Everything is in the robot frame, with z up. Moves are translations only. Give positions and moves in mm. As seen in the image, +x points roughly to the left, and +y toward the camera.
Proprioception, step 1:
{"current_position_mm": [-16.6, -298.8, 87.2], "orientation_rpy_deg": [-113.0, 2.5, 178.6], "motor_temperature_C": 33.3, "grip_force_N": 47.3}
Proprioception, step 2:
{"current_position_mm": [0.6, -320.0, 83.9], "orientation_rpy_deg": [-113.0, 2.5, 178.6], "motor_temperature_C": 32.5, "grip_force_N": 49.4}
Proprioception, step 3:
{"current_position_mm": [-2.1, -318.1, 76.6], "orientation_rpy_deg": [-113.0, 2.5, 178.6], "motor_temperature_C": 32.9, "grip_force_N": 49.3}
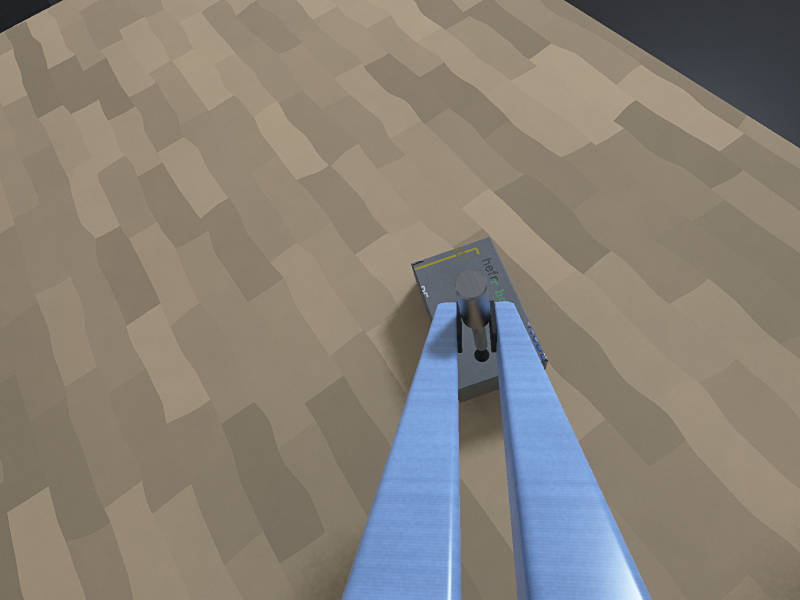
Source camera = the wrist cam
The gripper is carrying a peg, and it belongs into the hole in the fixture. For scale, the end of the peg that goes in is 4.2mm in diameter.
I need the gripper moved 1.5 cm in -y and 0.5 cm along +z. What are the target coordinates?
[-2.1, -333.1, 81.6]

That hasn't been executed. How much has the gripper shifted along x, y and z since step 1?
[14.5, -19.3, -10.6]
